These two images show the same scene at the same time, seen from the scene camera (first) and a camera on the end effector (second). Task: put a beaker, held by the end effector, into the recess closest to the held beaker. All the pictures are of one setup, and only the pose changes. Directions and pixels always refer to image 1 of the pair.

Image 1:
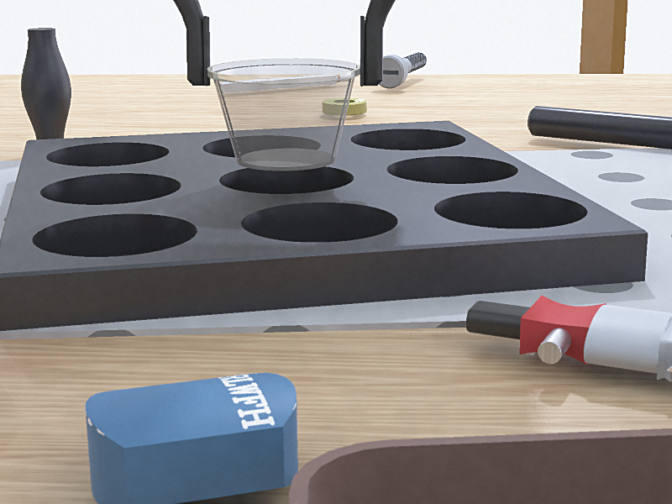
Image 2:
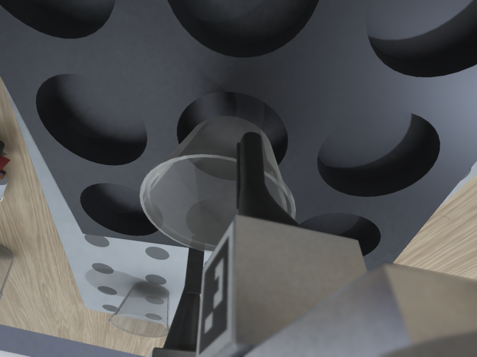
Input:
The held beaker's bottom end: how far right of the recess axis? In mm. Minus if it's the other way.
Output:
0.0
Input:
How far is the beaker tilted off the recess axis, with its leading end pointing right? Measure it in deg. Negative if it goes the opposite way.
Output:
0
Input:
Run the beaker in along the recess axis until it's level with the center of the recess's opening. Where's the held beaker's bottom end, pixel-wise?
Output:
(286,178)
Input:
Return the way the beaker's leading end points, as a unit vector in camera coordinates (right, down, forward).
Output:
[0.01, 0.96, 0.28]

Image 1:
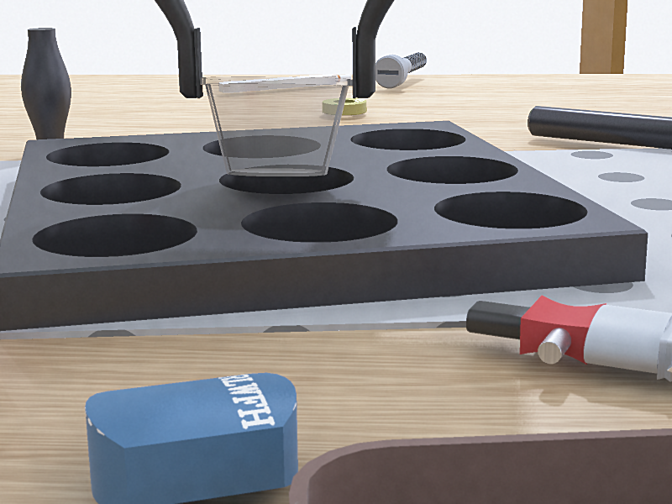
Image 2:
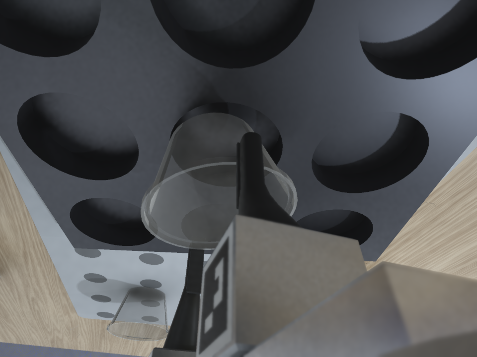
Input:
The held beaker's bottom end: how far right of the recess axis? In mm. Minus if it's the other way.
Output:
-3.2
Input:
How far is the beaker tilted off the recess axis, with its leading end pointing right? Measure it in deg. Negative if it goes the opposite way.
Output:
-2
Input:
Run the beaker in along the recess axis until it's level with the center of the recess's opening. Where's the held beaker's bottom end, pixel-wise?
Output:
(277,182)
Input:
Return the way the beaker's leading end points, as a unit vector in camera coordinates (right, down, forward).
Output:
[-0.01, 0.99, 0.12]

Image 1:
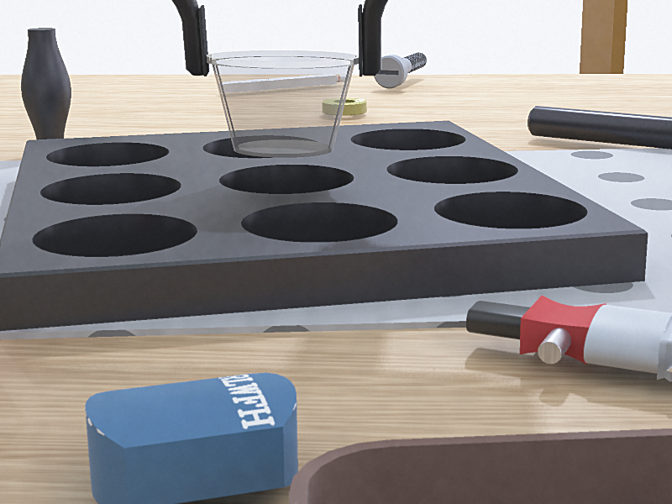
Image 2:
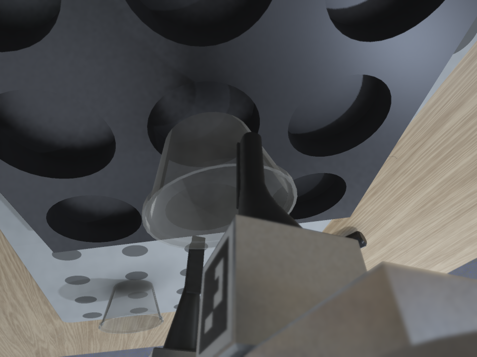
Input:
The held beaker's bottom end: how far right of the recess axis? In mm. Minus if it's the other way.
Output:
-0.8
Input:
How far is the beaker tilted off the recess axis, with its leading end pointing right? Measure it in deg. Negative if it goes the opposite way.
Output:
-1
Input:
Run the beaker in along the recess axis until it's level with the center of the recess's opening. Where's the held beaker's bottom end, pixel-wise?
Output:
(284,178)
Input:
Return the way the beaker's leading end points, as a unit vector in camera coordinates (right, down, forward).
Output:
[-0.01, 0.97, 0.24]

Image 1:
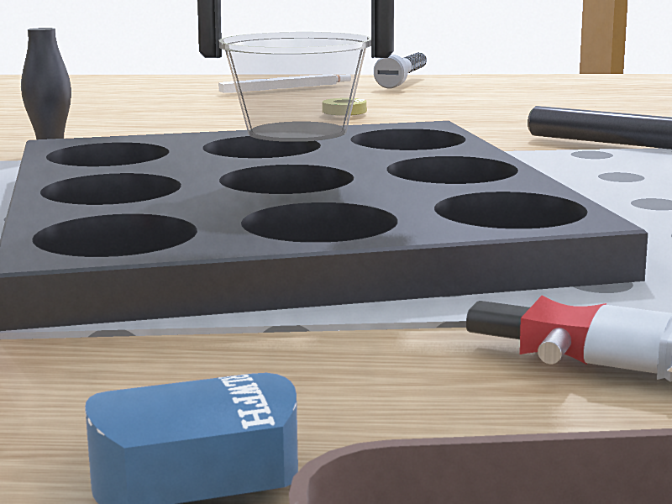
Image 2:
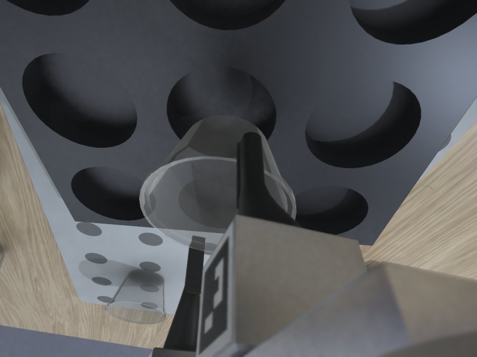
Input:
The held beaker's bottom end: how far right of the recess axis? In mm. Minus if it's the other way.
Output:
3.8
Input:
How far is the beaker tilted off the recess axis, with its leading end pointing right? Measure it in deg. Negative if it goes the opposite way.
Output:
0
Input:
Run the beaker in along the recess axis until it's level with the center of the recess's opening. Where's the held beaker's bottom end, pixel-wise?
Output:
(298,175)
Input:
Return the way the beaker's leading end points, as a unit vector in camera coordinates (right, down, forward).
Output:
[0.01, 0.96, 0.28]

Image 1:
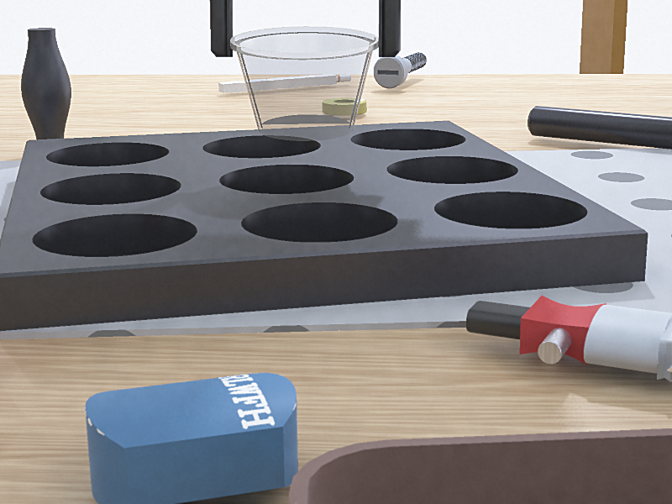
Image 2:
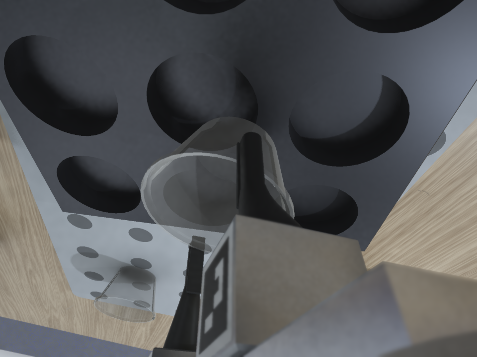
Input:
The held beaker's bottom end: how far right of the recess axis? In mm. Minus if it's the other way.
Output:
6.7
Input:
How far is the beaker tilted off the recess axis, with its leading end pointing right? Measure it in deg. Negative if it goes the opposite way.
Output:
0
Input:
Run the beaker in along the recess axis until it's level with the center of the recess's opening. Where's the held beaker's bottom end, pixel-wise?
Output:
(306,167)
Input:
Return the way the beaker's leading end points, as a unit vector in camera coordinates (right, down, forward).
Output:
[0.00, 0.93, 0.36]

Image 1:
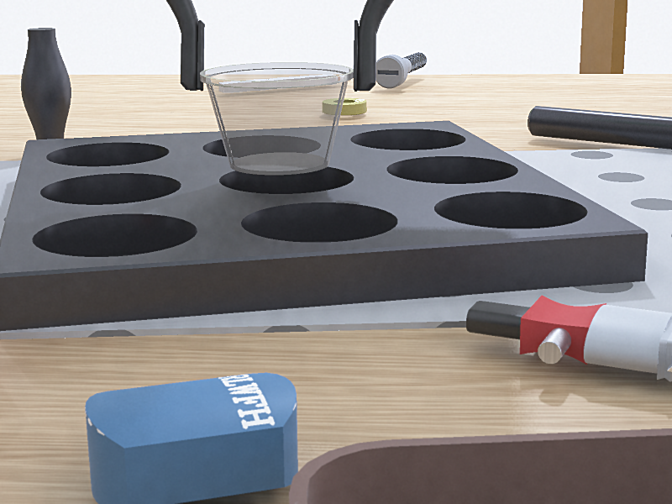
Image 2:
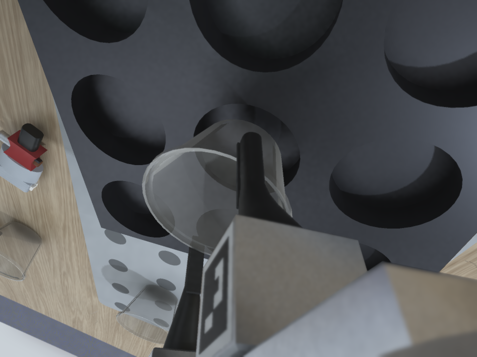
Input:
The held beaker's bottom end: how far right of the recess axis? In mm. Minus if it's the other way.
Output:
-2.2
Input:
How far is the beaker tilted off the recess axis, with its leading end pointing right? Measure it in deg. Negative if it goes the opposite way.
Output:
0
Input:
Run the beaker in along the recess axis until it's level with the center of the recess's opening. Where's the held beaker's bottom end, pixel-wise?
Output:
(280,179)
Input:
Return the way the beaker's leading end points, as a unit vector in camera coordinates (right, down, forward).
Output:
[0.01, 0.96, 0.28]
